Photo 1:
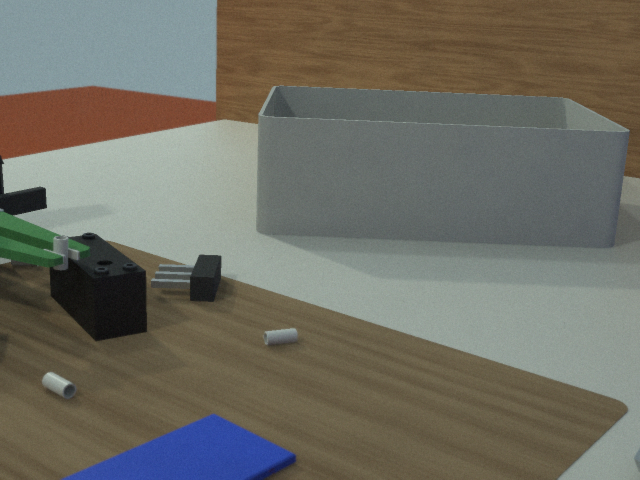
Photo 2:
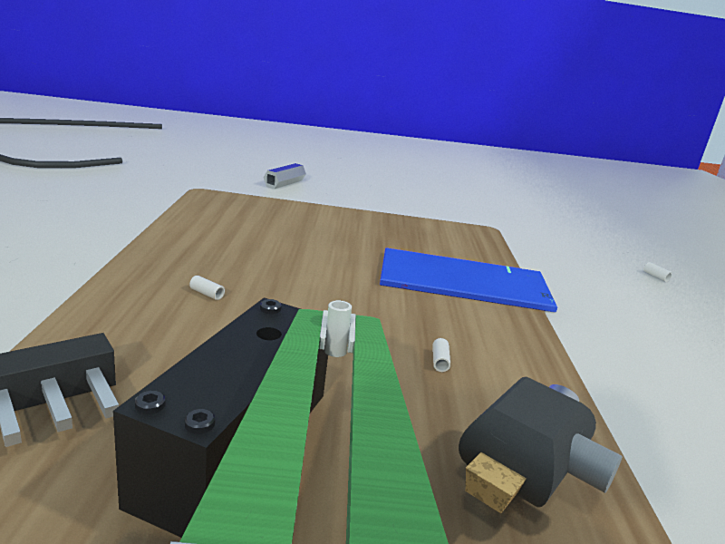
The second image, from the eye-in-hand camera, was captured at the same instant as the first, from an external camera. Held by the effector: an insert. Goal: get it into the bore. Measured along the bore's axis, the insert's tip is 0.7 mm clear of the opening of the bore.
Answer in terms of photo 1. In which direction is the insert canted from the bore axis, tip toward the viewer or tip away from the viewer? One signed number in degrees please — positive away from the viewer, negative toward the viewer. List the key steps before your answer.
If it were straight, the insert would be seen about 72° from end-on
It's seen about 71° from end-on
Its upper end leans 72 - 71 = 1° toward the viewer, so its tip points away from the viewer
Answer: 1

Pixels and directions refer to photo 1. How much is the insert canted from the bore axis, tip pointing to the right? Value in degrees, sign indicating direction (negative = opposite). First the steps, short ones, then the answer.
Tip at [60, 267]
10 mm back along its center line: [60, 246]
If it were straight, that would be at [59, 246]
The difference has a component of 1.2 px to the right
At about 2.36 px/mm, that's 1.2 / 2.36 = 0.5 mm
Its upper end leans asin(0.5 / 10) = 3° that way, so its tip points to the left
Answer: -3

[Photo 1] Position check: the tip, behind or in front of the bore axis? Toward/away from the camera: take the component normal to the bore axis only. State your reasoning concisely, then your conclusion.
Photo 1: tip at [60, 267], bore at [104, 262]
Photo 2: tip at [335, 351], bore at [269, 333]
Let g be the gap along the axis, d the offset away from photo 1's camera, and s the offset to the right in photo 1
s ≈ -19.3 mm
In photo 1 it looks -1.6 mm out along the axis: 0.95 g + 0.31 d + 0.01 s = -1.6
In photo 2 it looks 18.6 mm across the axis (right is positive): -0.71 d - 0.7 s = 18.6
Solving: g = 0.9 mm, d = -7.2 mm
Answer: in front
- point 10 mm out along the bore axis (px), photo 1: [104, 242]
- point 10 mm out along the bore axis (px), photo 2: [271, 302]
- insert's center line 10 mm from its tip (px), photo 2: [338, 318]
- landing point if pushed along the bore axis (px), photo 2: [335, 353]
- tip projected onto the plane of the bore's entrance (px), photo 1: [60, 269]
